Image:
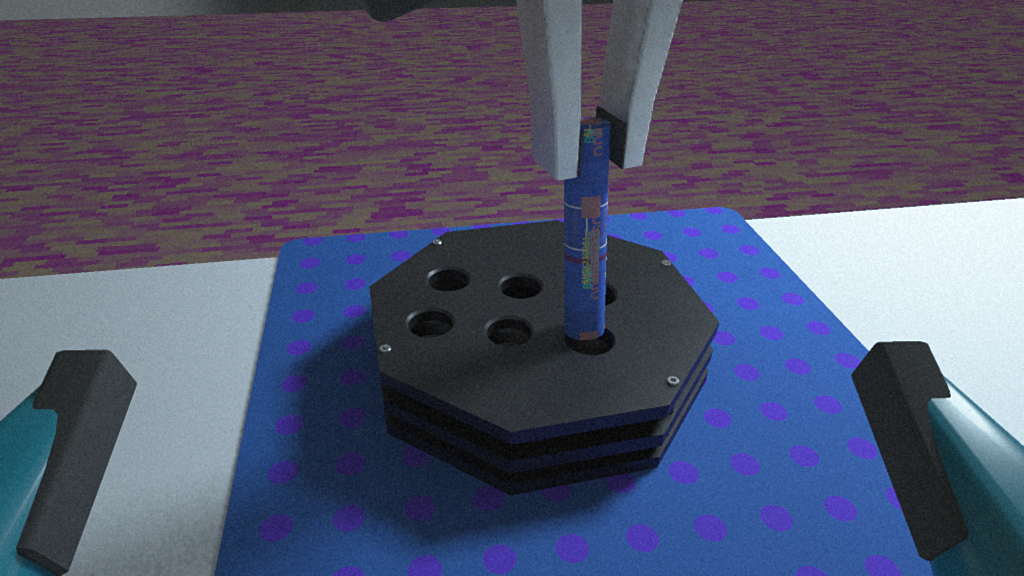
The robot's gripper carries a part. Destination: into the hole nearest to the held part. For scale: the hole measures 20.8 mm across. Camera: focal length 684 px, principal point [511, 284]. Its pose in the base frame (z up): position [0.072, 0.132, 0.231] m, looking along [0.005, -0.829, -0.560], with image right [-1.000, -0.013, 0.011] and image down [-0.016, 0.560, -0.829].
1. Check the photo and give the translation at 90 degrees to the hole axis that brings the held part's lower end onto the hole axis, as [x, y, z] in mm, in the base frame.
[-2.4, 5.4, 0.0]

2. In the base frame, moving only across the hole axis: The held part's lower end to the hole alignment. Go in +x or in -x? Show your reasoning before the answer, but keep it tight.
Move right ≈ 3.1 mm, along [-0.99, 0.13, 0.00]
Move away from the camera ≈ -5.0 mm, along [-0.13, -0.99, 0.00]
x: 3.1 × -0.99 + -5.0 × -0.13 = -2.4 mm
Answer: -x

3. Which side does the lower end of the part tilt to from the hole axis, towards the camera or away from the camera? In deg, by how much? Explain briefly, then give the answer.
Lower end at [584, 329]
50 mm back along its center line: [585, 228]
If it were straight, that would be at [592, 234]
The difference has a component of 6.0 px away from the camera
At about 1.17 px/mm, that's 6.0 / 1.17 = 5.1 mm
Its top leans asin(5.1 / 50) = 6° that way, so its lower end points towards the camera
Answer: towards, 6°

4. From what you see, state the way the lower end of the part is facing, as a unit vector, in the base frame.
[-0.05, 0.11, -0.99]

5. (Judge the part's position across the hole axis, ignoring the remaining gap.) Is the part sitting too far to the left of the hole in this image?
Yes

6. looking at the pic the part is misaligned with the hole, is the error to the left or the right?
to the left

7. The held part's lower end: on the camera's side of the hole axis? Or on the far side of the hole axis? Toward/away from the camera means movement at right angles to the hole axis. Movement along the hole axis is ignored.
far side

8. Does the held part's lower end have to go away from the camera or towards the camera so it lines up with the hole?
towards
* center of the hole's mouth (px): [590, 338]
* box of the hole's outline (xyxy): [567, 325, 612, 353]
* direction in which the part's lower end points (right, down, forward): [0.04, 0.89, 0.46]
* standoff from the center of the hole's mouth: 1.3 mm
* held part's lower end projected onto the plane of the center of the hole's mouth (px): [583, 331]
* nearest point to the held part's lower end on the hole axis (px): [590, 336]
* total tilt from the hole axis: 7°
